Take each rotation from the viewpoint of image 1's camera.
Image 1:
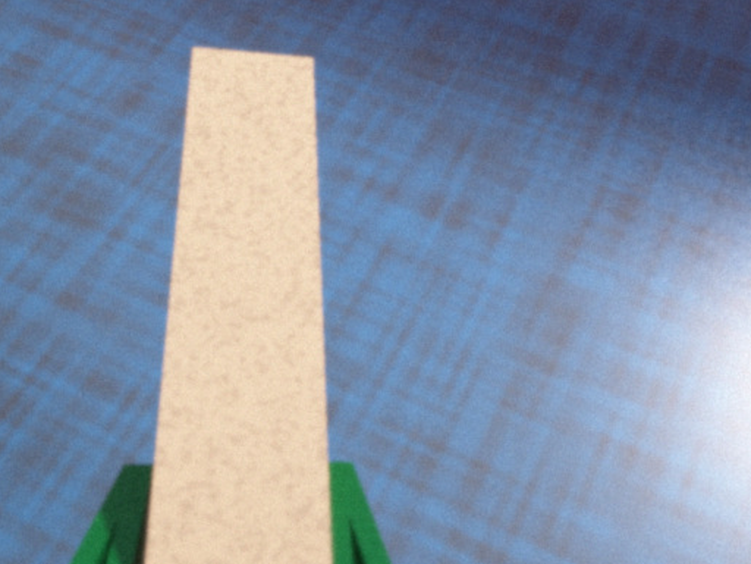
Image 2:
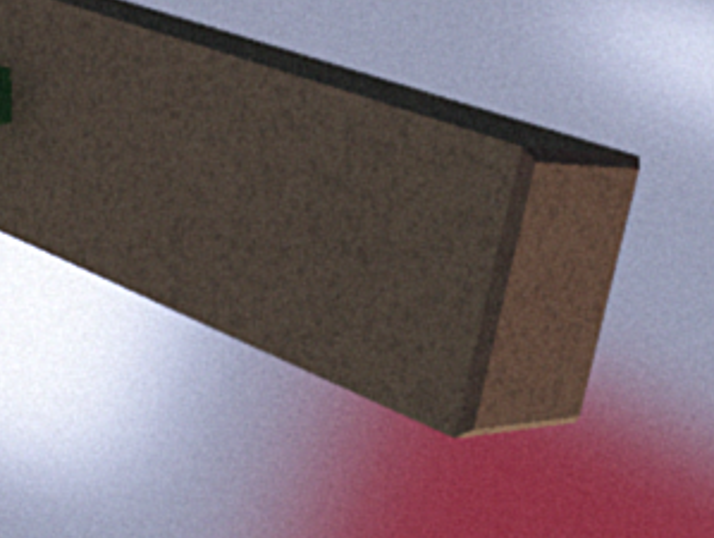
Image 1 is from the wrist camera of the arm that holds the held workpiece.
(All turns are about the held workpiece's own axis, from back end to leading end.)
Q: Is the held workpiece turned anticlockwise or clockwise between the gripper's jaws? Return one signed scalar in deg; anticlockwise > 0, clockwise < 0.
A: -7
